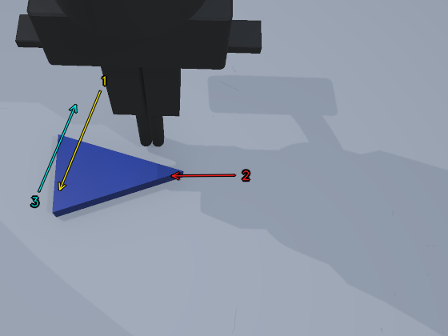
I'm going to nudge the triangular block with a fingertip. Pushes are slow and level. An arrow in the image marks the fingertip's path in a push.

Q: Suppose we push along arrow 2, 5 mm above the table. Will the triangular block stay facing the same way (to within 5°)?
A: Yes
